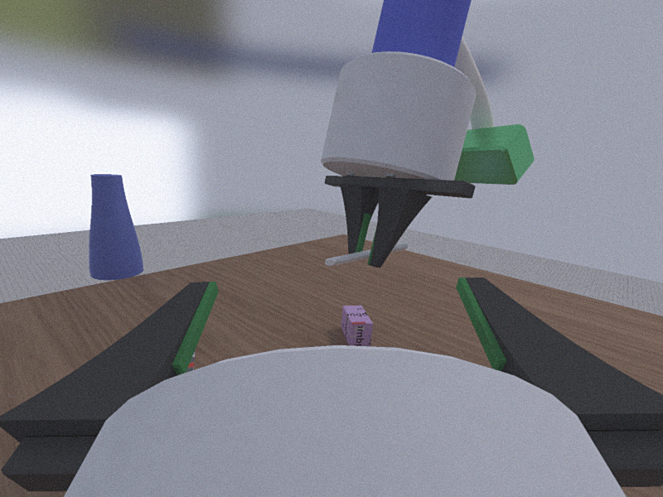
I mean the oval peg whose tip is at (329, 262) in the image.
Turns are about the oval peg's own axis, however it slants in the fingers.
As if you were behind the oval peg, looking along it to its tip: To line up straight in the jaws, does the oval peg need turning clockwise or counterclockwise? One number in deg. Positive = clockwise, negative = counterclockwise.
-17
